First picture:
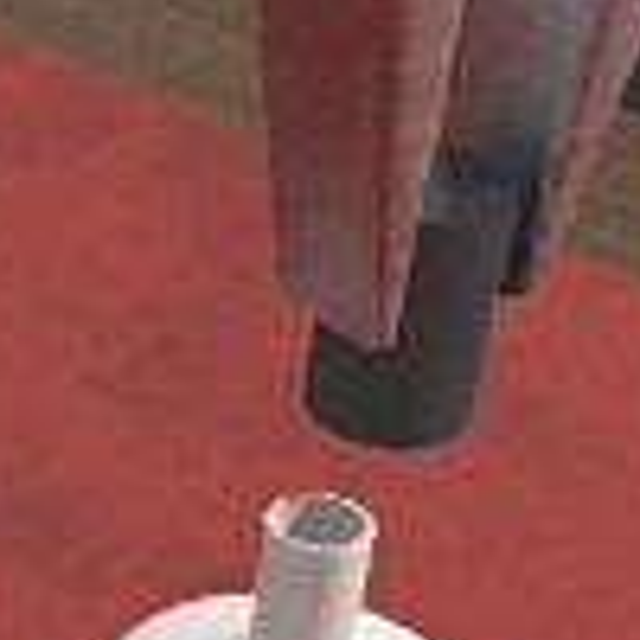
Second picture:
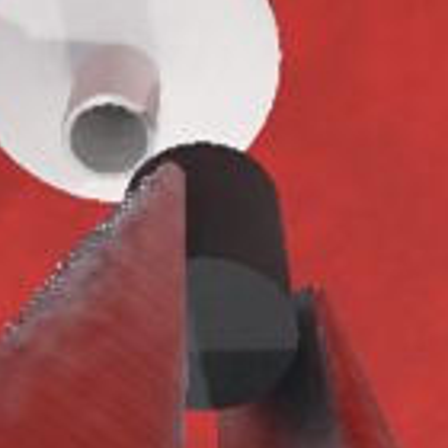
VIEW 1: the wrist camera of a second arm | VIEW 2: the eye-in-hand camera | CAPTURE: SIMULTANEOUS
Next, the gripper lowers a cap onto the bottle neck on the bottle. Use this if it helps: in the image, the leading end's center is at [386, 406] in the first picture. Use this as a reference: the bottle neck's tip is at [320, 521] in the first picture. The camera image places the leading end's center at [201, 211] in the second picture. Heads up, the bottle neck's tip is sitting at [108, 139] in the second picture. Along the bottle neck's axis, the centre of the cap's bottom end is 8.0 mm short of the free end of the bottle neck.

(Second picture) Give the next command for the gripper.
Move the cap 11 mm to the left and 4 mm toward the viewer. Then slide it straight on.
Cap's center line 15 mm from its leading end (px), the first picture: [411, 273]
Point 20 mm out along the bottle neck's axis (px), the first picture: [350, 346]
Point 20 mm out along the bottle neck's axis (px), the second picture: [94, 225]
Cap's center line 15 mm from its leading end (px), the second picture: [202, 284]
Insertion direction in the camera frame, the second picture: [-0.02, -0.40, 0.92]
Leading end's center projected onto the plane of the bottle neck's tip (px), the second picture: [200, 178]
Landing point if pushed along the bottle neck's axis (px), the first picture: [373, 473]
